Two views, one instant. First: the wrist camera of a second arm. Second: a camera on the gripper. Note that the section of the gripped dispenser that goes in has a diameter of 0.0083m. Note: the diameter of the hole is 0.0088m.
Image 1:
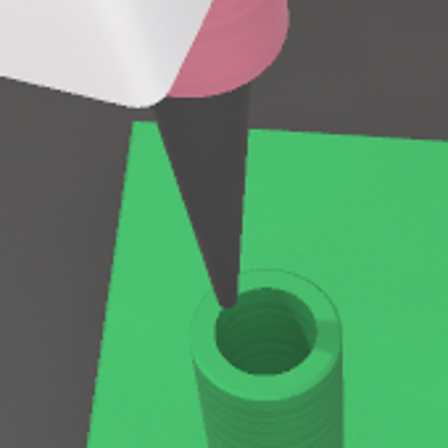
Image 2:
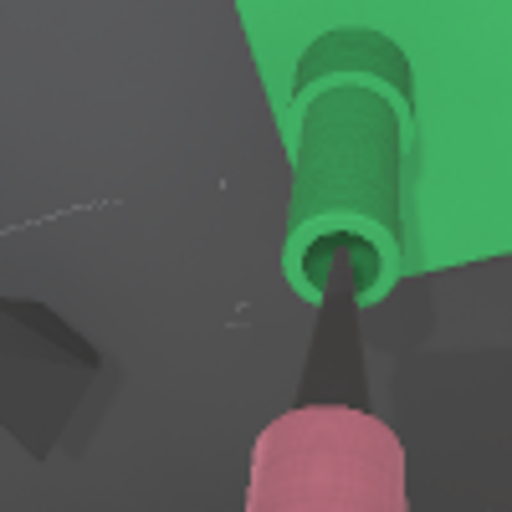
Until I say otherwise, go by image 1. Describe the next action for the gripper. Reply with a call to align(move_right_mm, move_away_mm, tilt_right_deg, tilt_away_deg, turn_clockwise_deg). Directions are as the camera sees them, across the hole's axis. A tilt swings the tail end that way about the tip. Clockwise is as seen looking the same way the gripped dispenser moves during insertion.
align(2.9, -1.7, 0, 0, 0)
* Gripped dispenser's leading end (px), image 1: (227, 300)
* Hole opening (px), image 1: (265, 331)
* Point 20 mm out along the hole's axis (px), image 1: (252, 187)
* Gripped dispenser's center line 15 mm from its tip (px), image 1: (212, 190)
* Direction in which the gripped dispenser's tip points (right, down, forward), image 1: [-0.05, 0.39, 0.92]
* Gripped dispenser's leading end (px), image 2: (342, 252)
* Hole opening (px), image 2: (341, 264)
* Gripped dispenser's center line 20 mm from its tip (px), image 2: (334, 367)
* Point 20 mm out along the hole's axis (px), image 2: (334, 377)
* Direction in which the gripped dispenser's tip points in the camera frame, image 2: [-0.01, -0.35, 0.94]
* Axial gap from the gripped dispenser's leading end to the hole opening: 2.8 mm
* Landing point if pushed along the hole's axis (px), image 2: (343, 239)
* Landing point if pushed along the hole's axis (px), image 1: (229, 318)
